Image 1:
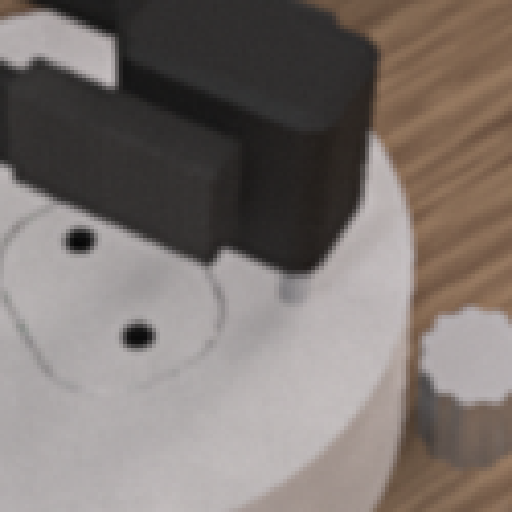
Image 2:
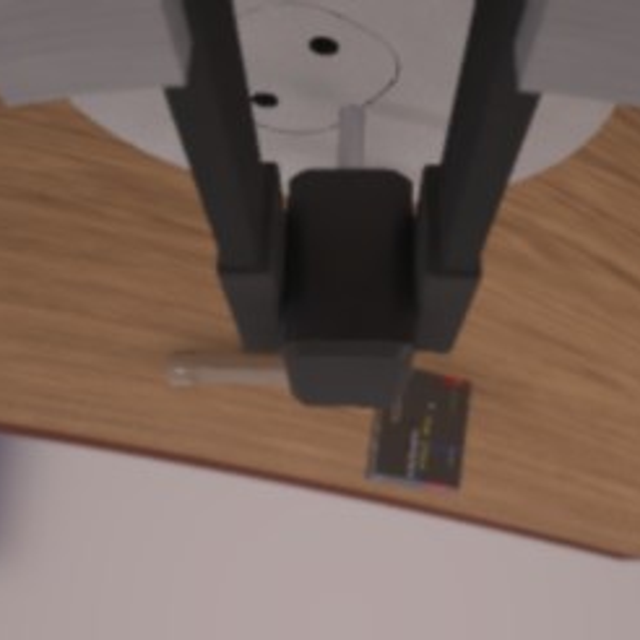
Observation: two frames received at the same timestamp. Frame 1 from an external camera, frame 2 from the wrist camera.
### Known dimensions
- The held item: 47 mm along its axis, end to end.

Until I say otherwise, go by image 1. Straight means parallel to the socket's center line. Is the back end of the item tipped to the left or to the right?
right

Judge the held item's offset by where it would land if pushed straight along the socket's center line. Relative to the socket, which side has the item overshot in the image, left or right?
Right

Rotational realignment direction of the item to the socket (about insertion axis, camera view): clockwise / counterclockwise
clockwise

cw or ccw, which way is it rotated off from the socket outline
ccw

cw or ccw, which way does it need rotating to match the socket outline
cw

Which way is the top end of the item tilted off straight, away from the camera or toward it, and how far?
Away from the camera, 5.3 degrees
